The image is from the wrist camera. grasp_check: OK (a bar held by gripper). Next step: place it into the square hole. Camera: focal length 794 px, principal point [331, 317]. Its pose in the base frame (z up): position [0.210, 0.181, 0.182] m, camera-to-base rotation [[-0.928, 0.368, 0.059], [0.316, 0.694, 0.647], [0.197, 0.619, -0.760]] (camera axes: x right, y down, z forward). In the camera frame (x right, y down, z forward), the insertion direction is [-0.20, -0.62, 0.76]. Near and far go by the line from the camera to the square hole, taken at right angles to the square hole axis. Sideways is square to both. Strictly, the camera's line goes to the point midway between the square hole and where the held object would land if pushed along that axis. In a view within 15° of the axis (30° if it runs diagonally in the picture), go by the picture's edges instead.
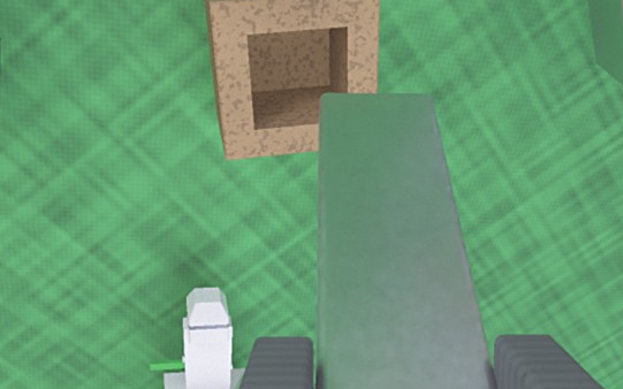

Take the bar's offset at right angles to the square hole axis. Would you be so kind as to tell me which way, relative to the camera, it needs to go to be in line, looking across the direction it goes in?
Toward the camera

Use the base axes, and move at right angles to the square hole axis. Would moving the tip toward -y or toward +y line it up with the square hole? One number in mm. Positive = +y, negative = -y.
-3

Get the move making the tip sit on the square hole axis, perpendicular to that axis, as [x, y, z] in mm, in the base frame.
[7.9, -3.2, 0.0]

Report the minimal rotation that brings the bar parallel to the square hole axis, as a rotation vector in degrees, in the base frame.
[-1, -11, 0]

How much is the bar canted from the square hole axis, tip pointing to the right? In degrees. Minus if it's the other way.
11

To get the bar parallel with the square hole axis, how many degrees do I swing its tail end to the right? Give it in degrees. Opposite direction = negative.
11

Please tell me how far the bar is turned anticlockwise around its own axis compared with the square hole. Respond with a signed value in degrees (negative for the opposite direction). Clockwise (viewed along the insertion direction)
-1

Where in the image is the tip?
[373, 144]

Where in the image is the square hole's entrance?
[299, 79]

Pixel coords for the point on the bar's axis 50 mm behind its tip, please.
[390, 328]

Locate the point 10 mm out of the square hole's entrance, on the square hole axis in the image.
[307, 99]

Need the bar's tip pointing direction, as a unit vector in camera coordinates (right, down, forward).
[-0.01, -0.66, 0.75]

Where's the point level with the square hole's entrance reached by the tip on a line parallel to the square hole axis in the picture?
[339, 78]

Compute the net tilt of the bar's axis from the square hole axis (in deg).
11°
